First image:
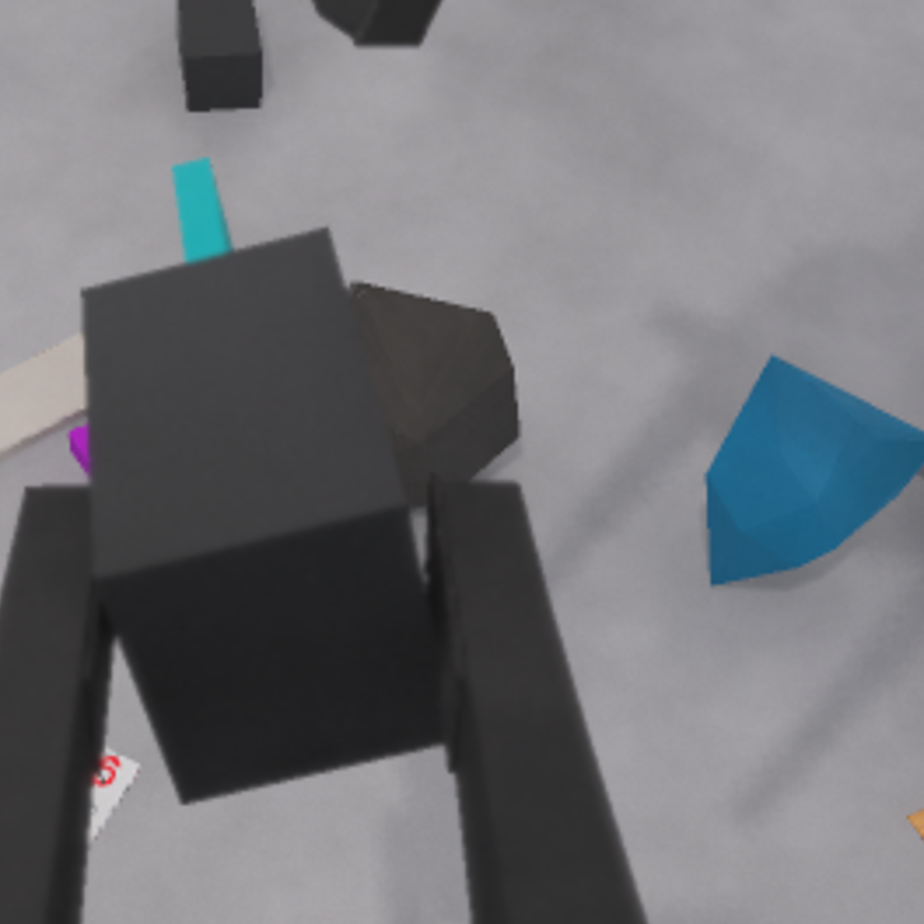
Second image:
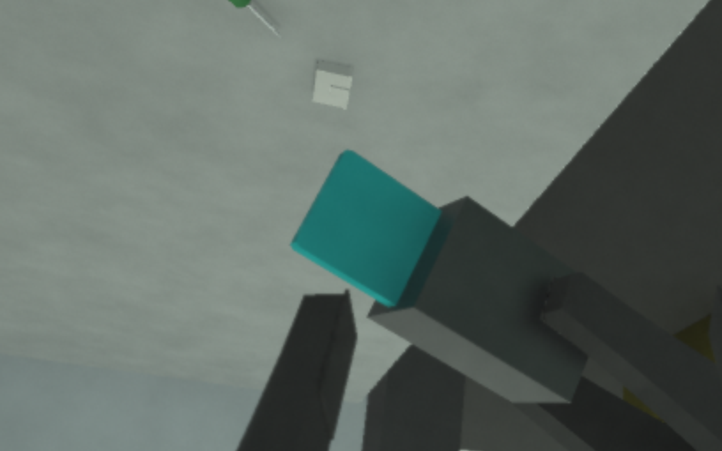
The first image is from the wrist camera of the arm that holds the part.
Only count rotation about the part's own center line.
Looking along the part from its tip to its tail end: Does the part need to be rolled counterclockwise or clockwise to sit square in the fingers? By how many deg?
11.9° counterclockwise
